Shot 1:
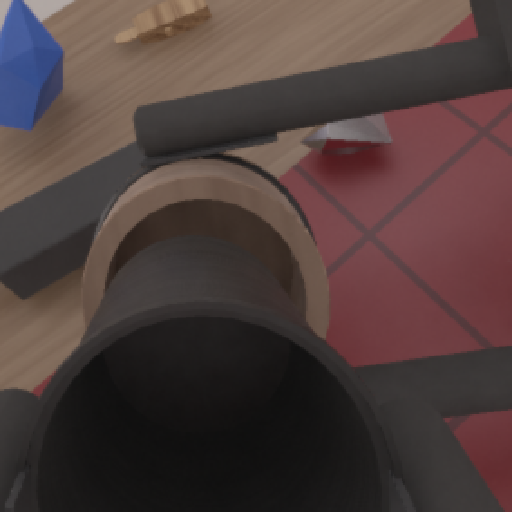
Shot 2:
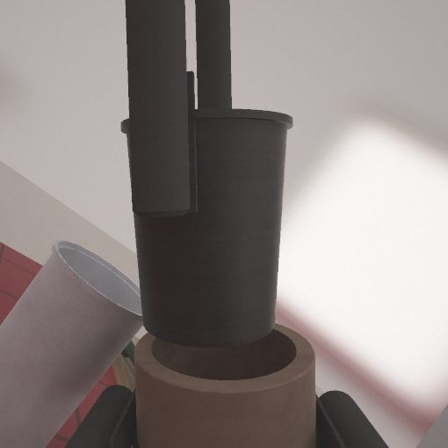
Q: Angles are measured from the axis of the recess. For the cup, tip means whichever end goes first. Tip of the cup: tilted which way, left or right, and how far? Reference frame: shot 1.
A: 1.9° to the left
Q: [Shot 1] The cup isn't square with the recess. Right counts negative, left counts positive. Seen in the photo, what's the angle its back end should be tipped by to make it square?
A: 1.9°
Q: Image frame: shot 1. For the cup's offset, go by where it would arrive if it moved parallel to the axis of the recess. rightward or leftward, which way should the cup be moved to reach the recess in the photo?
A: rightward
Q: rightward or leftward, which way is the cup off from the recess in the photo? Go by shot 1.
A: leftward
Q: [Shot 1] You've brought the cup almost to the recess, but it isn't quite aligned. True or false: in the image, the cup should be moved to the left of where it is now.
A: False
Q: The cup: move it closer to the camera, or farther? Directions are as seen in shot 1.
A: Closer
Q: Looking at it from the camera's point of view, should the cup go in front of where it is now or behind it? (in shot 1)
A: front
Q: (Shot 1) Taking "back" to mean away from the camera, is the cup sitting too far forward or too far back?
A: too far back
